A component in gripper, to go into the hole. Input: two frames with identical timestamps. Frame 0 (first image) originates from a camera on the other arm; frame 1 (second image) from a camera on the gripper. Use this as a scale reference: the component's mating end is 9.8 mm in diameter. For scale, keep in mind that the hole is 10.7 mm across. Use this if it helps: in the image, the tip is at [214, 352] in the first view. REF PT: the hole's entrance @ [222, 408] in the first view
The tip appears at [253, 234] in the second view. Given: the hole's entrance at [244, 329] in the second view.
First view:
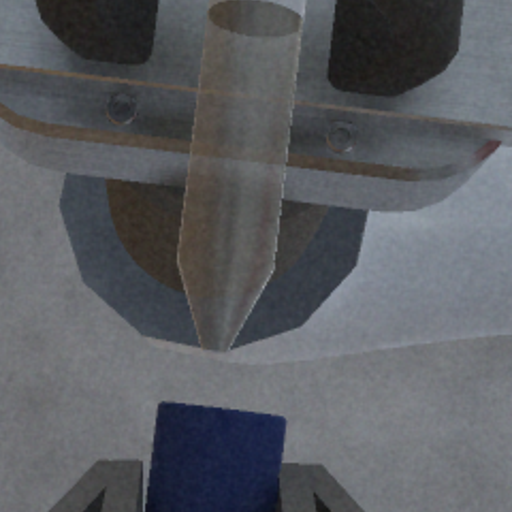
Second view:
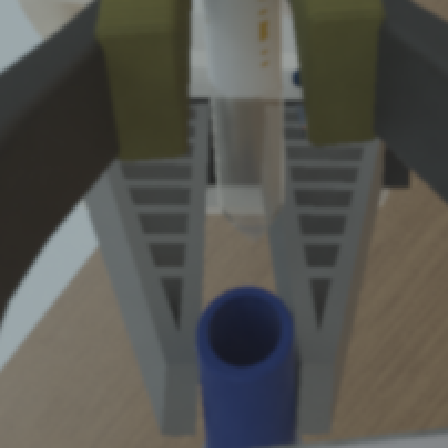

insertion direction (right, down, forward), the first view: [-0.12, 0.99, -0.01]
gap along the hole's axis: 5 mm
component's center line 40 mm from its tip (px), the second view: [243, 39]
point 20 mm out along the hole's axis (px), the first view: [245, 227]
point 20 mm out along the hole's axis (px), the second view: [239, 232]
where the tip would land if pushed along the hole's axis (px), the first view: [207, 405]
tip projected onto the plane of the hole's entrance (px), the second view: [254, 258]
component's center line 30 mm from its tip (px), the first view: [249, 62]
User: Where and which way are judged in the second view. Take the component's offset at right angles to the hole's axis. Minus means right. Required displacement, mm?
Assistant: 2 mm
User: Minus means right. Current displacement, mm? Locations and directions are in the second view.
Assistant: -2 mm
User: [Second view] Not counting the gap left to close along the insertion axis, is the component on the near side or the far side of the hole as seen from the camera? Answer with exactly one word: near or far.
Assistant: far
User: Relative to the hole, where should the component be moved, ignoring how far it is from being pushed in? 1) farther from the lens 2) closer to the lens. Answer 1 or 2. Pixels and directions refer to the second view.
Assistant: 2
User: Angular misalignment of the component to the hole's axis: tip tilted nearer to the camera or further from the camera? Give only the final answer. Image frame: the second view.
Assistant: further
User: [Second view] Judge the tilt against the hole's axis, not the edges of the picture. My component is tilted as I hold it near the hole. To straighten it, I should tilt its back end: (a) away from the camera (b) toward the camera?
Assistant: a
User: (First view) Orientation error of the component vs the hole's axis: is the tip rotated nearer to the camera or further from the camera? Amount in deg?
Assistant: nearer, 4°
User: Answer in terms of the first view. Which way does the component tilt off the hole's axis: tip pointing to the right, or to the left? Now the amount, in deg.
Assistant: 0°
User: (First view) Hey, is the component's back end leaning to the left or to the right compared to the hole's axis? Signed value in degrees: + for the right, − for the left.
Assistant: 0
